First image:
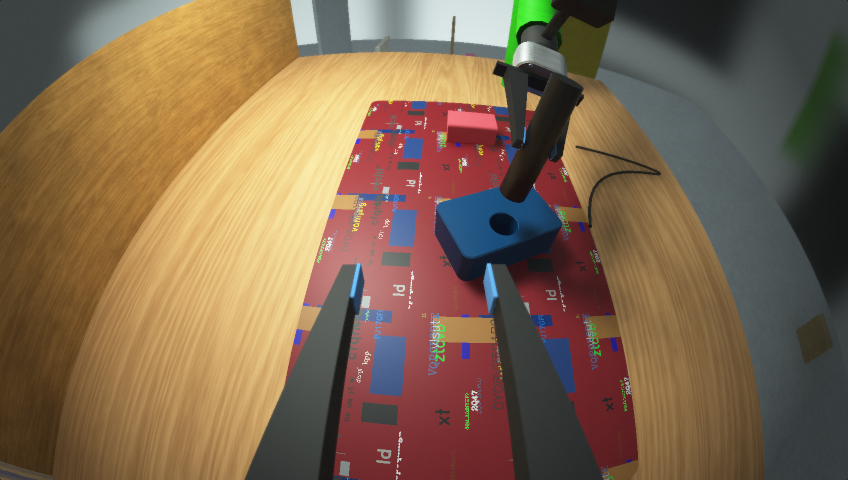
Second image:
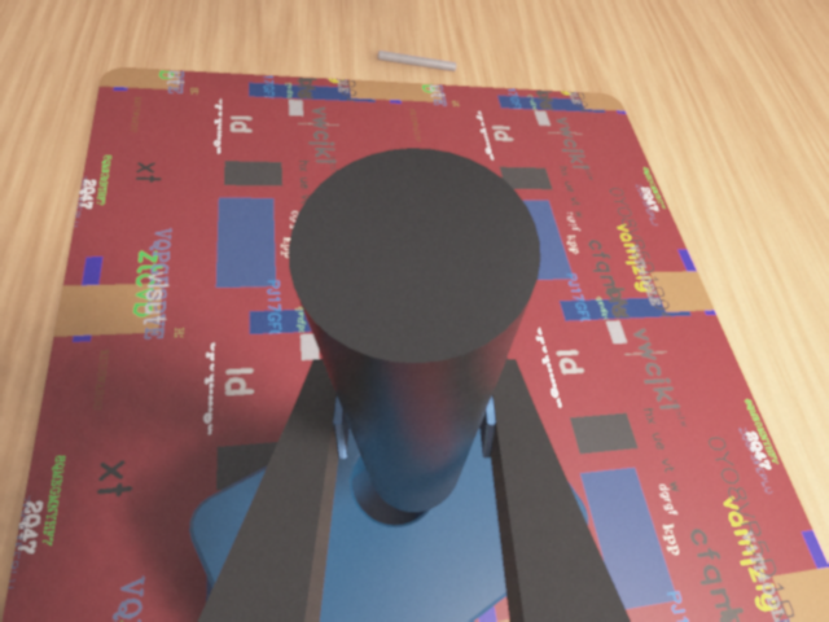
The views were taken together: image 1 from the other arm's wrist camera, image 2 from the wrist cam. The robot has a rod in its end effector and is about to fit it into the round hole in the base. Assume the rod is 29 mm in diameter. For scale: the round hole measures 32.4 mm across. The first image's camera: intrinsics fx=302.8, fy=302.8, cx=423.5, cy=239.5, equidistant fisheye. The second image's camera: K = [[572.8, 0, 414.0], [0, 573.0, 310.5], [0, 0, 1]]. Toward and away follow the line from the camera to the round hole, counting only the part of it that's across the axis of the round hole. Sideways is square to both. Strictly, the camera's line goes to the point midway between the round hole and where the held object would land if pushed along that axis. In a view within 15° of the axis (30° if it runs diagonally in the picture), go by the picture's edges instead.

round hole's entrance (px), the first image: (504, 223)
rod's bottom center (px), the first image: (512, 192)
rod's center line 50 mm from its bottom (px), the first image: (533, 153)
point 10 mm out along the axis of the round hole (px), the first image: (506, 217)
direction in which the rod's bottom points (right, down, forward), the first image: [-0.20, 0.63, 0.75]
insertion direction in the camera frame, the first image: [-0.02, 0.61, 0.79]
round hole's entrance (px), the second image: (394, 479)
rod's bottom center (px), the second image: (414, 463)
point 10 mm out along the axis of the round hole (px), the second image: (398, 473)
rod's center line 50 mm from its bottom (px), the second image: (414, 420)
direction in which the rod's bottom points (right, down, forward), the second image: [0.00, 0.44, 0.90]
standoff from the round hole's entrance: 4.16 cm
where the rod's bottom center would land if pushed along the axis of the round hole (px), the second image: (395, 493)
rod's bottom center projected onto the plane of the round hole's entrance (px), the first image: (504, 220)

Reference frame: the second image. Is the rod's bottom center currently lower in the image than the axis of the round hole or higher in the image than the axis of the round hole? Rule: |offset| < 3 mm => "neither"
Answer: lower

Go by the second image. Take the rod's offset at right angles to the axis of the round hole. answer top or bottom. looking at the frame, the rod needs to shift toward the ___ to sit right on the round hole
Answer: top

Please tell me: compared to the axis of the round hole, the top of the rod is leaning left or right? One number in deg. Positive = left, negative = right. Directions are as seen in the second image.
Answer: 10

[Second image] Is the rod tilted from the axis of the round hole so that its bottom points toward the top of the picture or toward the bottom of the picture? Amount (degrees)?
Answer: up, 4°

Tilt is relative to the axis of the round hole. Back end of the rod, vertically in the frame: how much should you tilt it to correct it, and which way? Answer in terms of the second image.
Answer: 4°, up
